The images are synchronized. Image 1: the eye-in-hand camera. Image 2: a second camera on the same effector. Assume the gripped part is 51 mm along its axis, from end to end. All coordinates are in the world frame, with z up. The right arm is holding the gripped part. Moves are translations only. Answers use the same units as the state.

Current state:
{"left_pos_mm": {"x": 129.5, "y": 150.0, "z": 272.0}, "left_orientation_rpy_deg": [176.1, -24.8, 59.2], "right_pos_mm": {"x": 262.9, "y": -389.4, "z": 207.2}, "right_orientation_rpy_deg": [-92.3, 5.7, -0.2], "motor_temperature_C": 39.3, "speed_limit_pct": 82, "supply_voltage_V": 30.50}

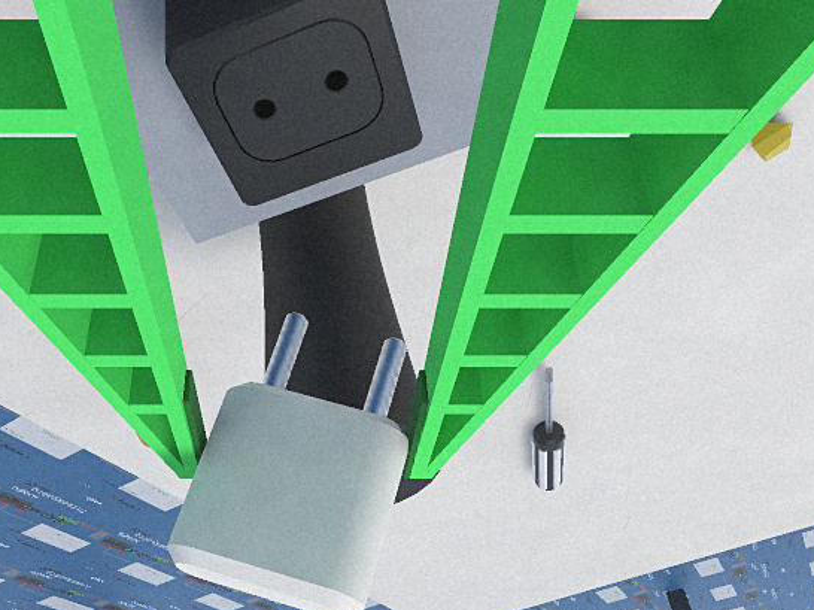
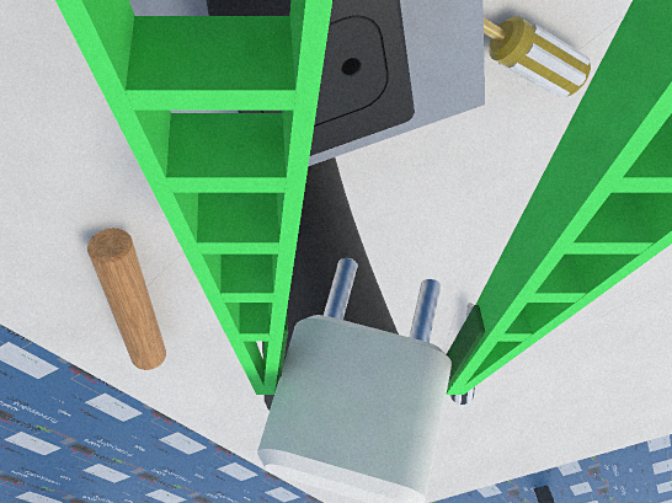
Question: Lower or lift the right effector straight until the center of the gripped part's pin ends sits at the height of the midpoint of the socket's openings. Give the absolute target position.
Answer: {"x": 262.9, "y": -389.4, "z": 126.2}
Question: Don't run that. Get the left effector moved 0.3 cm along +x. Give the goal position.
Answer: {"x": 132.5, "y": 150.0, "z": 272.0}
